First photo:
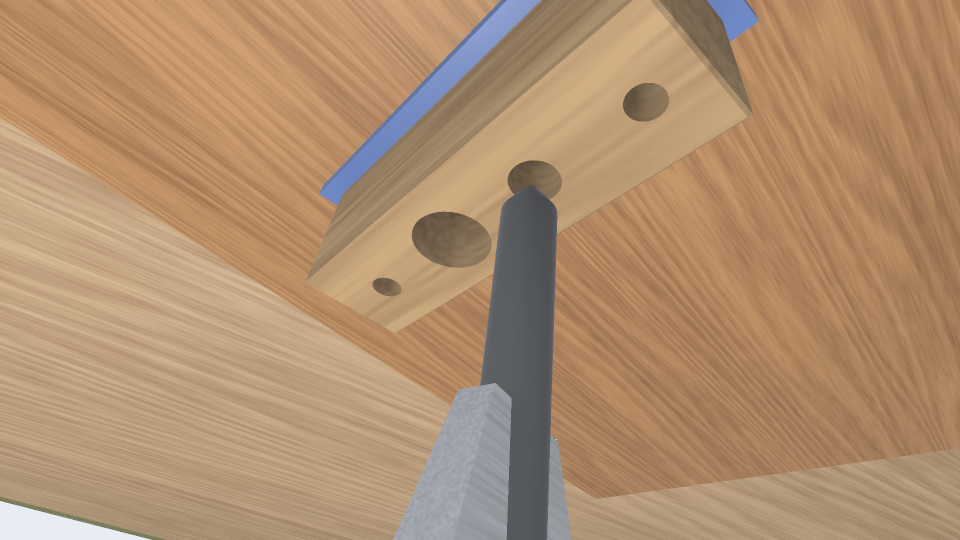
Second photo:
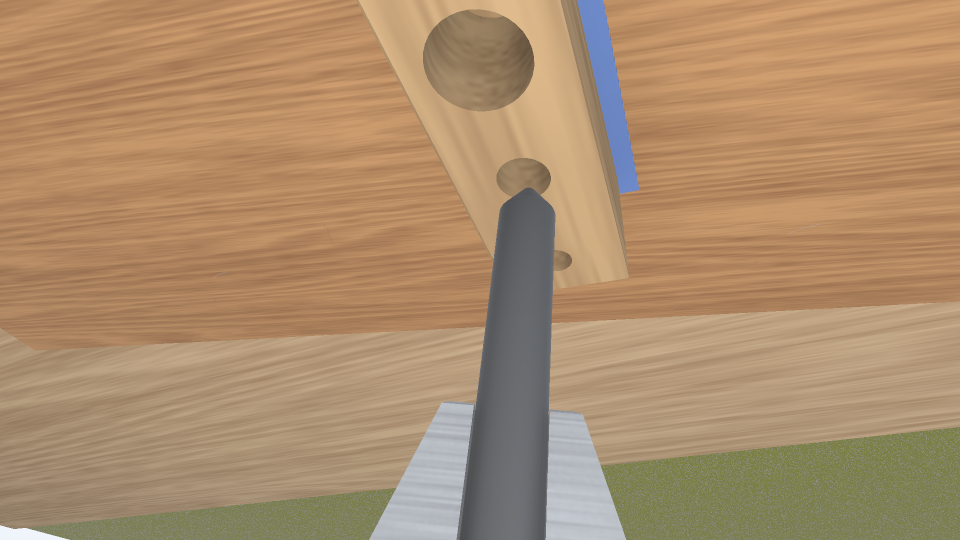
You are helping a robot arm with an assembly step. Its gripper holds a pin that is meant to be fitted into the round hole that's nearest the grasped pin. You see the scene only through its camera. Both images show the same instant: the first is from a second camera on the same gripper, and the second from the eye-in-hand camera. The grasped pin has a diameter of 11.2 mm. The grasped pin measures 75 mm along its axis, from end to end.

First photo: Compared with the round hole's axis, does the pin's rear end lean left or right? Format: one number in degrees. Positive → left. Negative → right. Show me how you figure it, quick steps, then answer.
Tip at [530, 190]
50 mm back along its center line: [513, 419]
If it were straight, that would be at [508, 414]
The difference has a component of 5.7 px right
At about 6.72 px/mm, that's 5.7 / 6.72 = 0.8 mm
Its rear end leans asin(0.8 / 50) = 1° that way, so its tip points left
Final answer: -1
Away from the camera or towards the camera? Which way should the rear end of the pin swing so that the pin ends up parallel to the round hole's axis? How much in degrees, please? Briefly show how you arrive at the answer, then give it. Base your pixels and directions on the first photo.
If it were straight, the pin would be seen about 41° from end-on
It's seen about 43° from end-on
Its rear end leans 43 - 41 = 2° away from the camera, so its tip points towards the camera
Final answer: towards, 2°
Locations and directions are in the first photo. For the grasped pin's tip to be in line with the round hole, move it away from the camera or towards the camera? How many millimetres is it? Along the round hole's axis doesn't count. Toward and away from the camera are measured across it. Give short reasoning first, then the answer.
The first photo: tip at [530, 190], round hole at [534, 181]
The second photo: tip at [529, 192], round hole at [523, 179]
Let g be the gap along the axis, d the offset away from the first photo's camera, and s the offset to the right in the first photo
s ≈ -0.6 mm
In the first photo it looks 1.8 mm out along the axis: 0.65 g + 0.76 d = 1.8
In the second photo it looks 2.7 mm out along the axis: 0.67 g - 0.37 d + 0.64 s = 2.7
Solving: g = 4.0 mm, d = -1.1 mm
Final answer: away, 1.1 mm
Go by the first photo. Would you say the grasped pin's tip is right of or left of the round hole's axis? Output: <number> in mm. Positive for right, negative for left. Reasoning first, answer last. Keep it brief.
Tip at [530, 190], round hole at [534, 181]
Gap along the axis ≈ 4.1 mm
Pushed straight in, it lands at [532, 177]
Its miss has a component of 3.0 px left
Scale that way ≈ 4.74 px/mm
Offset = 3.0 / 4.74 = 0.6 mm
Final answer: -0.6
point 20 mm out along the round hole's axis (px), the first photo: [528, 251]
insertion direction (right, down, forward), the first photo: [0.12, -0.75, 0.65]
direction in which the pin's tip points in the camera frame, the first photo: [0.10, -0.77, 0.63]
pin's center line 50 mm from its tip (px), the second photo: [511, 421]
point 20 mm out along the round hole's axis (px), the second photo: [520, 250]
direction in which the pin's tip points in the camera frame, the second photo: [0.10, -0.77, 0.63]
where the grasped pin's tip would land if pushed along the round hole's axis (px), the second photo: [529, 179]
